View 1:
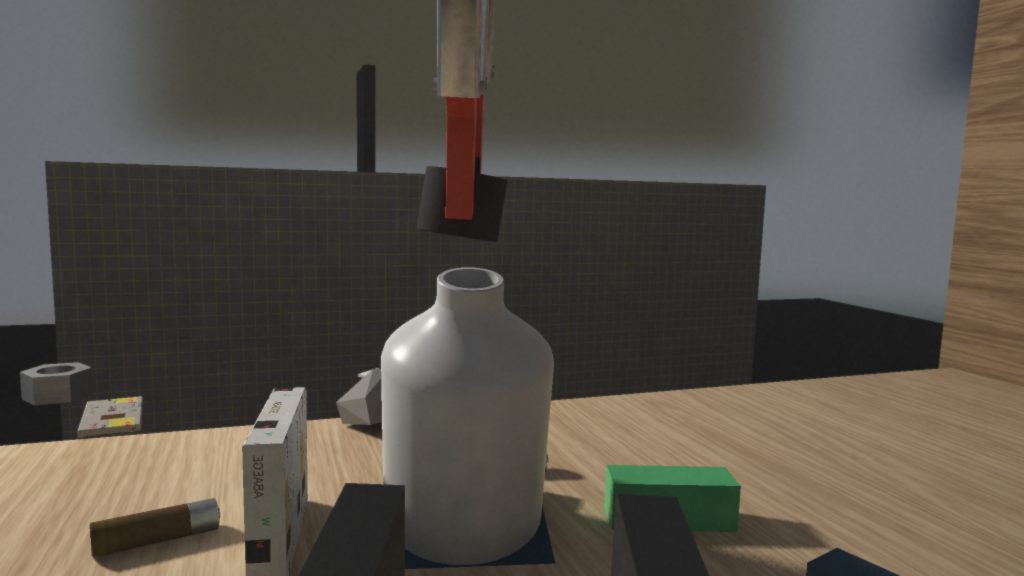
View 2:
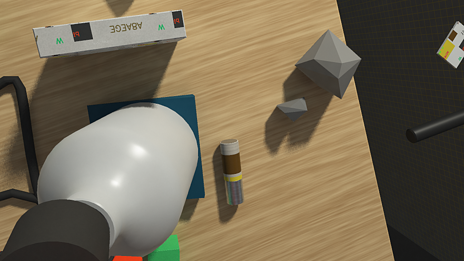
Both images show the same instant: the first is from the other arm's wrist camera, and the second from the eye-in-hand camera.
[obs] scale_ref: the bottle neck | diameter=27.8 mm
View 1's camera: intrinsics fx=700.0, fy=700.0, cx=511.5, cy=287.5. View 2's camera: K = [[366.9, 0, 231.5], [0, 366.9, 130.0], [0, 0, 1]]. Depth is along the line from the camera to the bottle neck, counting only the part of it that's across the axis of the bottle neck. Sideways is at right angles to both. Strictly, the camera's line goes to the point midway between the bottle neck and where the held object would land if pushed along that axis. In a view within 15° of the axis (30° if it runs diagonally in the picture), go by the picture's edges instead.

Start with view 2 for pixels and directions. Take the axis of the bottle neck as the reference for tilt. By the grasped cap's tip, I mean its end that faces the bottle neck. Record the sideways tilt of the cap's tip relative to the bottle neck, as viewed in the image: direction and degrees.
Left, 17°
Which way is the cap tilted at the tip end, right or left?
Left
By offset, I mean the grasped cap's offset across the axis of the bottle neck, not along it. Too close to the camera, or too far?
Too close.
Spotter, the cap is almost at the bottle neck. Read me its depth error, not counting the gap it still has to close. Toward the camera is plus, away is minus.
+4.9 mm
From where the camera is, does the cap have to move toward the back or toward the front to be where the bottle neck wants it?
back
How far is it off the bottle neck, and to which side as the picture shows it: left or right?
3.6 mm to the left
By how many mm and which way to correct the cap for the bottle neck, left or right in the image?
3.6 mm right
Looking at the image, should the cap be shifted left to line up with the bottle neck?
No
